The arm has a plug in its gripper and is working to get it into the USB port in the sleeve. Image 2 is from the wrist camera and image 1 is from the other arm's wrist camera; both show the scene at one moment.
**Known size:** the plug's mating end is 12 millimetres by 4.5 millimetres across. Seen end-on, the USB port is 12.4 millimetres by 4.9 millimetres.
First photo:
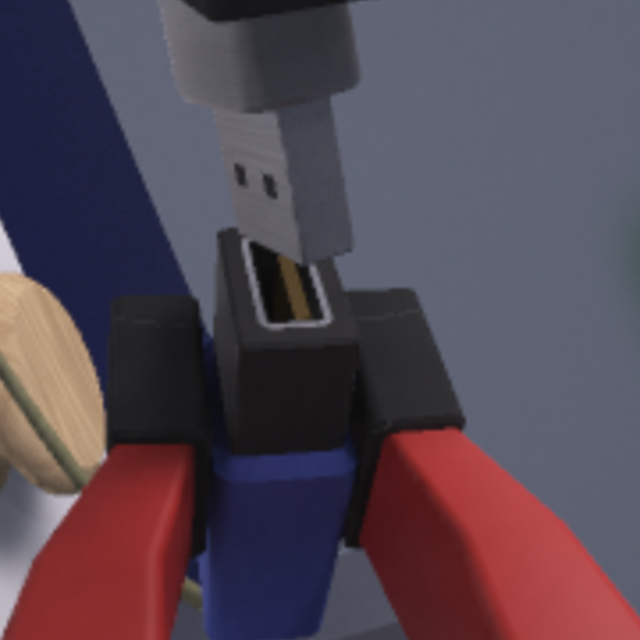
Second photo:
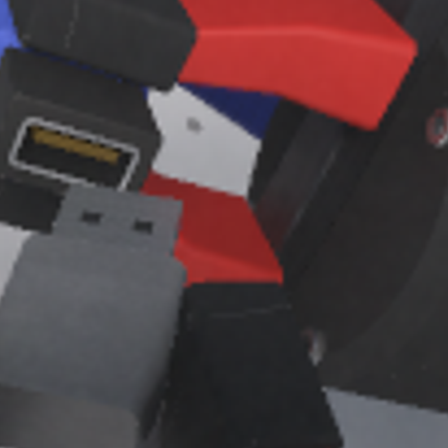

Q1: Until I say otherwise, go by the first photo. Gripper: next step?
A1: Tilt the plug's back end 14° right and 14° towards the camera, pivoting on its leading end. Roll it 18° clockwise, as seen from its back end. Shift the plug 1 mm left and 5 mm away from the camera. Then guide it straight in.
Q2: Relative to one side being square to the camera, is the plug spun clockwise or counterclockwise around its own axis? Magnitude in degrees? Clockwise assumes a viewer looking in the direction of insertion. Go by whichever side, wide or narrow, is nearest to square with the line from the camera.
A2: counterclockwise, 24°
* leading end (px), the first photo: [293, 242]
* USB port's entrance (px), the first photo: [284, 278]
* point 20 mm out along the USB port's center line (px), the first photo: [300, 66]
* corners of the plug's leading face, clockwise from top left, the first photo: [237, 234], [284, 219], [357, 250], [304, 269]
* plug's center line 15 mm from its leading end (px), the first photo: [258, 54]
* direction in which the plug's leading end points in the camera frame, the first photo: [0.20, 0.96, 0.20]
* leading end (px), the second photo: [125, 207]
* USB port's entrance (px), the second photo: [74, 156]
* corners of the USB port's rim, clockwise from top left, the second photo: [29, 121], [135, 152], [118, 189], [13, 160]
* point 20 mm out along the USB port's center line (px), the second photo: [101, 261]
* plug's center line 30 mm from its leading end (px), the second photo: [60, 414]
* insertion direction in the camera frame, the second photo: [-0.04, -0.45, 0.89]
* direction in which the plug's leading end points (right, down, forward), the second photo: [0.29, -0.51, 0.81]
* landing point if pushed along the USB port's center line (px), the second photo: [114, 172]
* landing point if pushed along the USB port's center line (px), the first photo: [287, 313]
